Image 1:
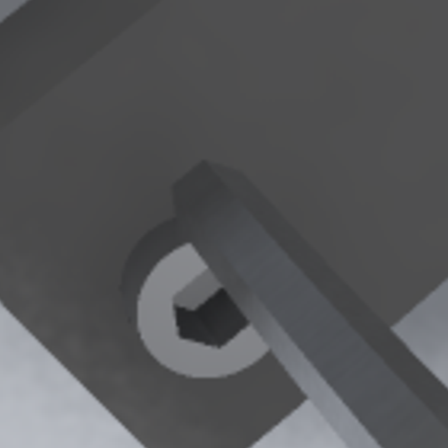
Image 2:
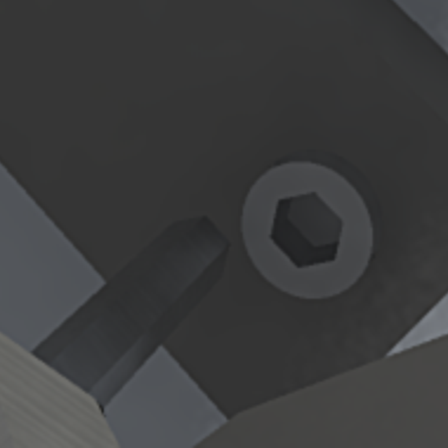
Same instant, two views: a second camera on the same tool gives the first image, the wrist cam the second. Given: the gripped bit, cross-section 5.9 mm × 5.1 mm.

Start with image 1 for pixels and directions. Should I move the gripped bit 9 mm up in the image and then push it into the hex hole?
Not yet. That move goes the wrong way. Move the gripped bit 9 mm down in the image. Then slide it straight in.
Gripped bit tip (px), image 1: (208, 196)
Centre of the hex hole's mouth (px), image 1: (213, 309)
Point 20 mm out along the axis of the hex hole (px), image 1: (307, 435)
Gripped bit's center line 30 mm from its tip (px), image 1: (366, 383)
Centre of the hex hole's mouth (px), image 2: (306, 230)
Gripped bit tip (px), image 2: (198, 248)
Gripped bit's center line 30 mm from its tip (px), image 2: (91, 355)
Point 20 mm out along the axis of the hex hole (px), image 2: (252, 295)
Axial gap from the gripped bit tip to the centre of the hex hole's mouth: 1 mm
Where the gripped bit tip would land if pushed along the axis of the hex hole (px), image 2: (202, 244)
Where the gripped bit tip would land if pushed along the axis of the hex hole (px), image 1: (203, 190)
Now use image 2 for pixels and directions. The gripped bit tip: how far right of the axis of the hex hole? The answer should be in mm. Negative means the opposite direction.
-9
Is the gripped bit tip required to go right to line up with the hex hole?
Yes
